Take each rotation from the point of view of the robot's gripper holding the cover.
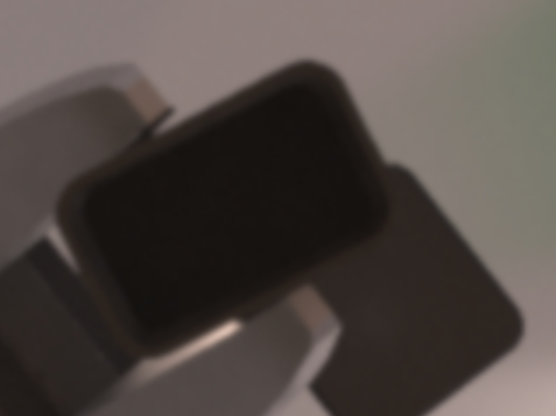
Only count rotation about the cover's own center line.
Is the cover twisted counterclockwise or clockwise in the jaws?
counterclockwise
